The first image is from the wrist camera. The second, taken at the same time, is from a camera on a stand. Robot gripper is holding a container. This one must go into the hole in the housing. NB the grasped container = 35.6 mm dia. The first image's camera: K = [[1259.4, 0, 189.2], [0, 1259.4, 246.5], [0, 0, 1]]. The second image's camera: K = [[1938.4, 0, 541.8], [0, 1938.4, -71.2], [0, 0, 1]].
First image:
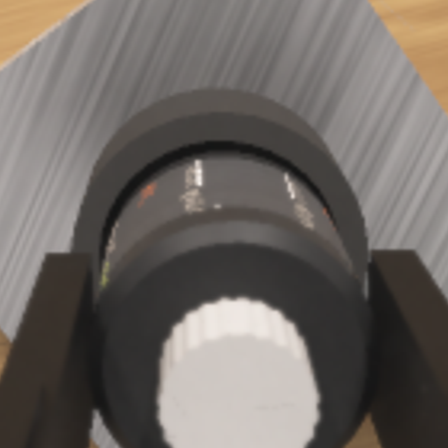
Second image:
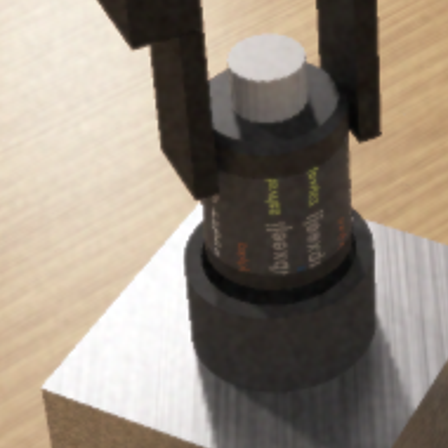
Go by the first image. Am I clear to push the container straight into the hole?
Yes. It's lined up and straight, so push it straight in.
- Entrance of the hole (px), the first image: (219, 259)
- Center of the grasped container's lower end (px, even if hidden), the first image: (222, 262)
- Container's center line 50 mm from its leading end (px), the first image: (236, 384)
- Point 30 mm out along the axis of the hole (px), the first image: (226, 323)
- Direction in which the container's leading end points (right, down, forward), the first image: [-0.01, -0.27, 0.96]
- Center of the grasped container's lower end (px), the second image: (279, 244)
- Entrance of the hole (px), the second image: (278, 250)
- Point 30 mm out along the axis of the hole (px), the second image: (272, 155)
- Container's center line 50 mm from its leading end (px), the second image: (268, 81)
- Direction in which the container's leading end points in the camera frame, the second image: [-0.02, 0.83, 0.55]
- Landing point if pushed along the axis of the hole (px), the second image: (280, 250)
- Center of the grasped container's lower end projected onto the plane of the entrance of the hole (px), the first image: (222, 258)
